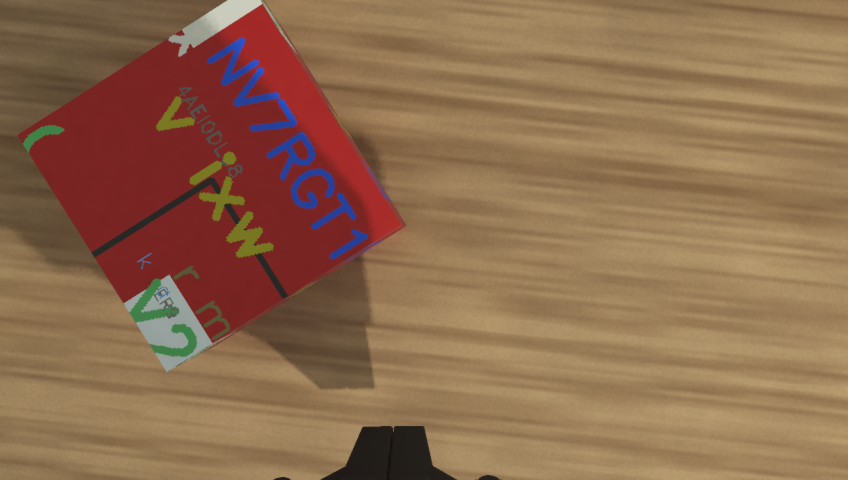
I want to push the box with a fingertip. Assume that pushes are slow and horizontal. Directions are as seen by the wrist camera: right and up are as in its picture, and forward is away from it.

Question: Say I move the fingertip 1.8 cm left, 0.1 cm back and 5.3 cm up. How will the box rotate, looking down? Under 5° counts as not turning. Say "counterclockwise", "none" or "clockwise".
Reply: counterclockwise

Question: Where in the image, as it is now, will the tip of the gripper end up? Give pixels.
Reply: (316, 234)

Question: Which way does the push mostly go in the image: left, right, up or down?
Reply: up
